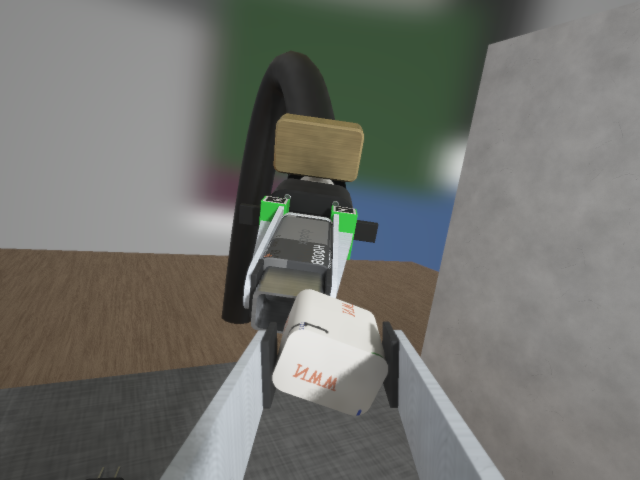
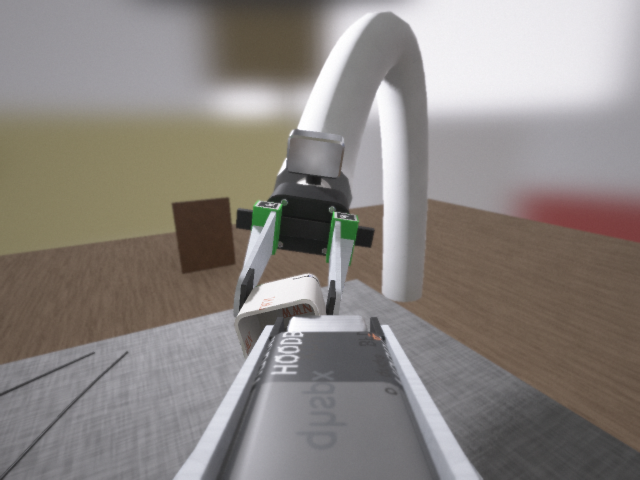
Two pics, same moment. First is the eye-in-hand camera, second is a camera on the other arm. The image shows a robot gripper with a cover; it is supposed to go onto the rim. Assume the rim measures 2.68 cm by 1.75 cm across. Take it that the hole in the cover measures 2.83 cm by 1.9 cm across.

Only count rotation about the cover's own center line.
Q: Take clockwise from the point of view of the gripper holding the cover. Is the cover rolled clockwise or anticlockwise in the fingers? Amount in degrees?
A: clockwise, 23°
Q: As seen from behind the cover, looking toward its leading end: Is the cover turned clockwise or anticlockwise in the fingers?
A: clockwise
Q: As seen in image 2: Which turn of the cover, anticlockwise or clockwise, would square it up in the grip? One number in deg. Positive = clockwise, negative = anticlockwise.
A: +23
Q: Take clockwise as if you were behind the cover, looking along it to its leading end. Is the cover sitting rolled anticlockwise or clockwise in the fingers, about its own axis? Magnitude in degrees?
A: clockwise, 23°
